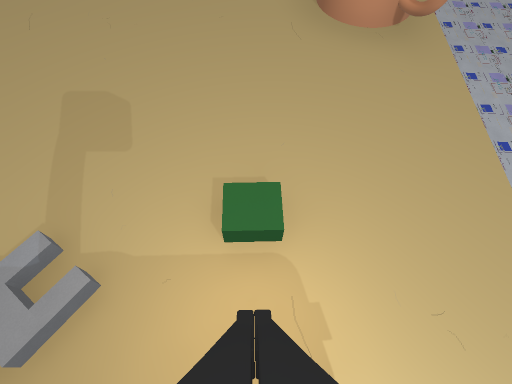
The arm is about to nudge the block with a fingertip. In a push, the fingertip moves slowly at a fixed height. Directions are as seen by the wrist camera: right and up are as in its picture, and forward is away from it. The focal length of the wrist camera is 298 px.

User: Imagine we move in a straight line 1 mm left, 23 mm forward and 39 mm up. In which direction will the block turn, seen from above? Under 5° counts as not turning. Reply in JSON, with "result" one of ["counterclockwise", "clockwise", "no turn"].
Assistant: {"result": "no turn"}
